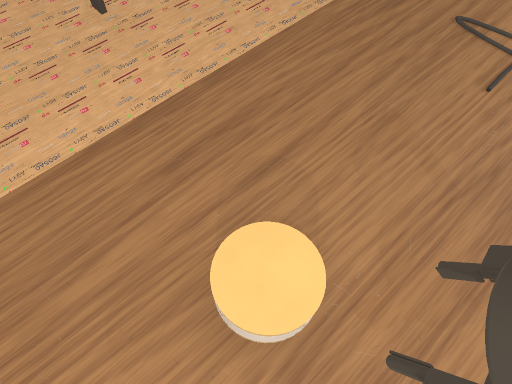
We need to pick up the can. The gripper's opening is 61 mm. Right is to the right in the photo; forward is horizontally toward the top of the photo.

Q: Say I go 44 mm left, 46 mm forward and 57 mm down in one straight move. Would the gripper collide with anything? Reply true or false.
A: true
